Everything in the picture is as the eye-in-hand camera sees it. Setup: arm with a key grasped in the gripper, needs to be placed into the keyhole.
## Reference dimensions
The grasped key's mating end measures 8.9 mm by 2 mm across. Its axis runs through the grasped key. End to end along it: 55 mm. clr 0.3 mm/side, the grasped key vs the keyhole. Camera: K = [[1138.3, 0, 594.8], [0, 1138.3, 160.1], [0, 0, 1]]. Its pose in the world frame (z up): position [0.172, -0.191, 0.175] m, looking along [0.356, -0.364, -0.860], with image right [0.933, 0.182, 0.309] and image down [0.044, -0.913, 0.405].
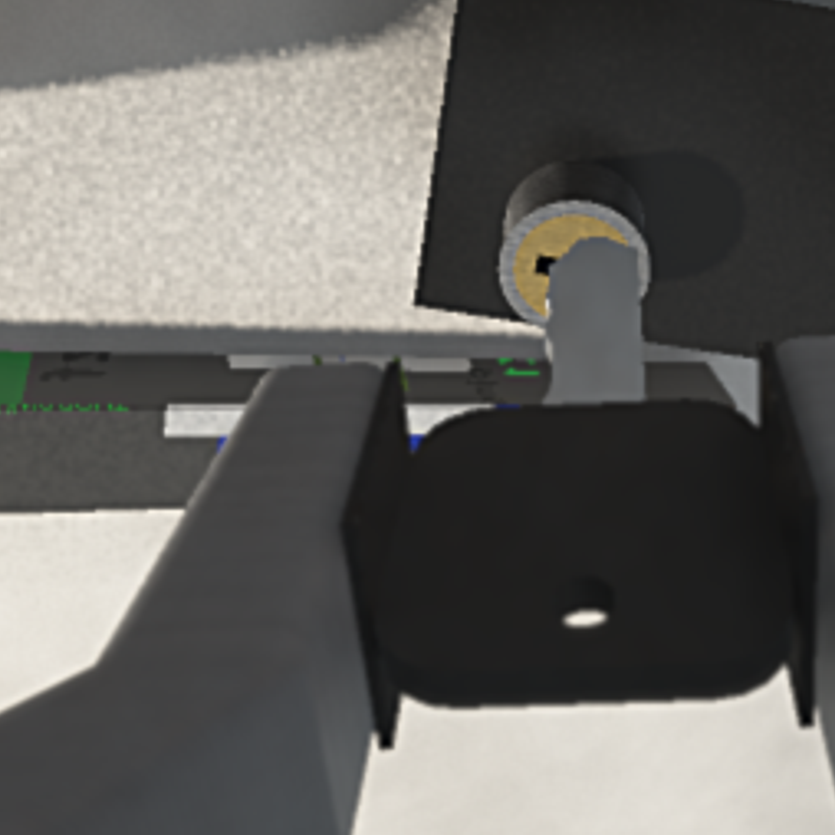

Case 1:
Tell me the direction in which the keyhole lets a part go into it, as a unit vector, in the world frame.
[0.30, 0.00, -0.95]
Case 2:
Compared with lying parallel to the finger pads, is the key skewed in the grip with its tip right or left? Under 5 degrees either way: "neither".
neither
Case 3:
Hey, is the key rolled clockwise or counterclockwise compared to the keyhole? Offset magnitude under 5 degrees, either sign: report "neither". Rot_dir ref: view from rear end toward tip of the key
Counterclockwise
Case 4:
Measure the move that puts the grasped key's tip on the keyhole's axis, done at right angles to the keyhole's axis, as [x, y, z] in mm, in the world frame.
[0.3, -13.0, 0.1]
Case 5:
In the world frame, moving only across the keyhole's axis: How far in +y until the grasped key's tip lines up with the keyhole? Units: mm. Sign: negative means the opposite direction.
-13.0
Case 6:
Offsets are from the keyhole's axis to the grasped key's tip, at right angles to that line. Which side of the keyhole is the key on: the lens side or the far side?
the lens side
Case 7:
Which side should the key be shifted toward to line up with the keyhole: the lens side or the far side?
the far side
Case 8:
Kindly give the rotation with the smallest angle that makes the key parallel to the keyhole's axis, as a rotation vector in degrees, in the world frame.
[-1, 1, 0]
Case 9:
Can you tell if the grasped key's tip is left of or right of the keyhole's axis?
Right
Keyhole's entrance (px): [574, 270]
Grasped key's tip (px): [593, 246]
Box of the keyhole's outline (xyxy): [534, 254, 614, 285]
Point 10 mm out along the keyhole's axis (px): [574, 310]
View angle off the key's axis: 27 degrees
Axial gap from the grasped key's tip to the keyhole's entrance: 19.6 mm
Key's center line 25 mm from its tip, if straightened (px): [596, 380]
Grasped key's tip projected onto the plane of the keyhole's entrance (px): [591, 172]
